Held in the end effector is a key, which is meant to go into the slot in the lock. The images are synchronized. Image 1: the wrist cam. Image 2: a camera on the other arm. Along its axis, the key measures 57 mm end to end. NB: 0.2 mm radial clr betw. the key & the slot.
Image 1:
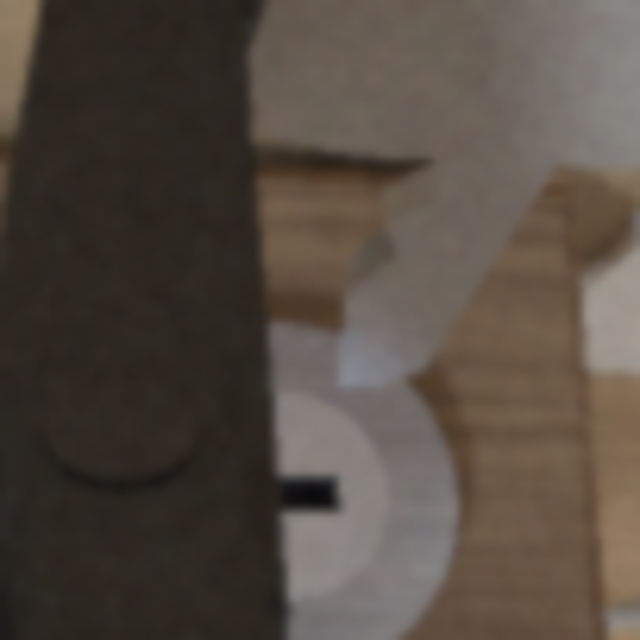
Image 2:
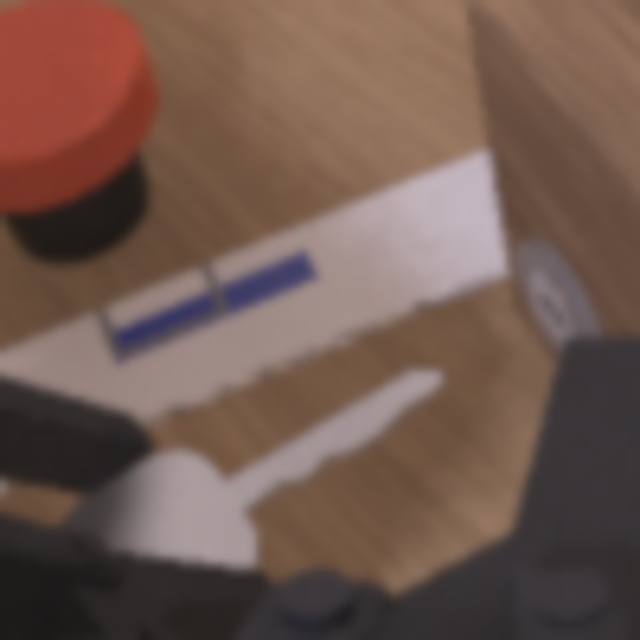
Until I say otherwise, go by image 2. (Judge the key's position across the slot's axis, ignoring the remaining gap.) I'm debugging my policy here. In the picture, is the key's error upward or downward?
Downward
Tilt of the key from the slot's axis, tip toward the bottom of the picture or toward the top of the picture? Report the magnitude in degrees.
Up, 2.7°
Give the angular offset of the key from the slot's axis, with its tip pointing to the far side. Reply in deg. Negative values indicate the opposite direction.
0.5
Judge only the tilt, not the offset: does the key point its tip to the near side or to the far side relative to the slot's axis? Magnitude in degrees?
Far side, 0.5°
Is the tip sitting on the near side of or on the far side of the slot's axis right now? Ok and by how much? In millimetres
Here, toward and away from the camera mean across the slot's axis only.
Far side, 1 mm
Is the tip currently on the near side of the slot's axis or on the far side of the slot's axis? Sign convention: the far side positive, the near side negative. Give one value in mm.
1
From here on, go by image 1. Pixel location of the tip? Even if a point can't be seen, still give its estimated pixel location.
(355, 368)
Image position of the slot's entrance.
(287, 493)
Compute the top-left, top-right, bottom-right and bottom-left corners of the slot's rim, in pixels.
(233, 472), (339, 476), (340, 514), (233, 510)
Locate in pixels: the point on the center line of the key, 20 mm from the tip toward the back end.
(434, 233)
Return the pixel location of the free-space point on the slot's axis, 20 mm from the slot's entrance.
(367, 393)
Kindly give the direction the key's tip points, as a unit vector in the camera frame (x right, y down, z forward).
[-0.13, 0.45, 0.88]
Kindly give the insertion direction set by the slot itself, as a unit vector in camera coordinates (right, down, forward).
[-0.17, 0.43, 0.89]
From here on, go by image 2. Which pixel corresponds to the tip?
(441, 379)
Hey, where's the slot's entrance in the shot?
(553, 310)
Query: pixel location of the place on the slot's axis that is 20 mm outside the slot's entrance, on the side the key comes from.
(426, 377)
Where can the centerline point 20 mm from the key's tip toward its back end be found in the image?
(315, 454)
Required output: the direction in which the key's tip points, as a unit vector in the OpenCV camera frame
[0.80, -0.49, 0.35]
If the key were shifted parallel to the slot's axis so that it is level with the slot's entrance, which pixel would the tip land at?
(554, 319)
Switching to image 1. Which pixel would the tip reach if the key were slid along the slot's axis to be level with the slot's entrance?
(284, 461)
